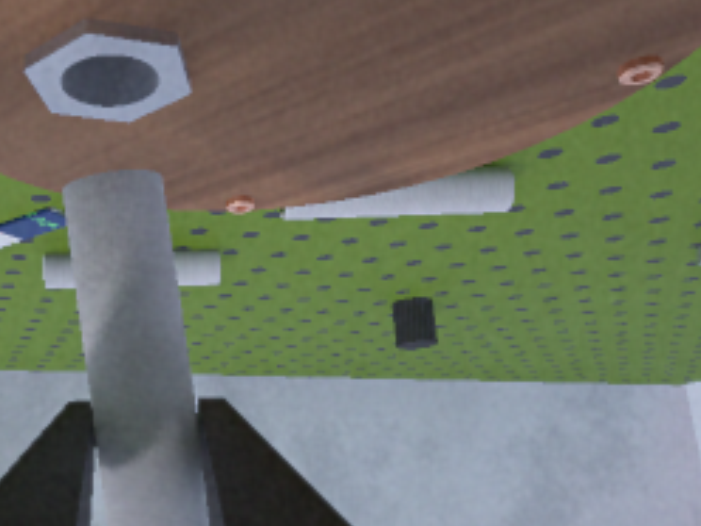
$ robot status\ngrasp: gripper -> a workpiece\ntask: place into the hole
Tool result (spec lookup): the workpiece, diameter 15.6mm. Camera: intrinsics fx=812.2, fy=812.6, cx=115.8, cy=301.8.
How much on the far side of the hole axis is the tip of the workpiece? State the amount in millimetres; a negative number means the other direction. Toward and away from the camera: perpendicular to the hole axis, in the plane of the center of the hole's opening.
+0.9

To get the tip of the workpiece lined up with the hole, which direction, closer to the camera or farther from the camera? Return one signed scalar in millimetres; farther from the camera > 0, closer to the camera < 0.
-0.9

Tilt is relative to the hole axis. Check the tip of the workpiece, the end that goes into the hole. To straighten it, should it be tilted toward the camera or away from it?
Away from it

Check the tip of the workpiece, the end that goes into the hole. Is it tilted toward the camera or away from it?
Toward the camera

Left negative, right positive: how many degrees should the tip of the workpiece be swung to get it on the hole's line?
7°

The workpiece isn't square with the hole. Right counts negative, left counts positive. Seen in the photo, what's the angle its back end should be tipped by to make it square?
7°
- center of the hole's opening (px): [110, 82]
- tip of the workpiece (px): [112, 185]
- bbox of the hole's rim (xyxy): [60, 54, 159, 106]
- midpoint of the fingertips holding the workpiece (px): [146, 413]
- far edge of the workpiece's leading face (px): [111, 197]
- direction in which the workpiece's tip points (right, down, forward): [-0.14, -0.98, 0.12]
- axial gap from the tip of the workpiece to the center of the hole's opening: 17.3 mm
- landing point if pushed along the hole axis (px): [110, 85]
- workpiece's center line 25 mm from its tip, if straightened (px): [115, 342]
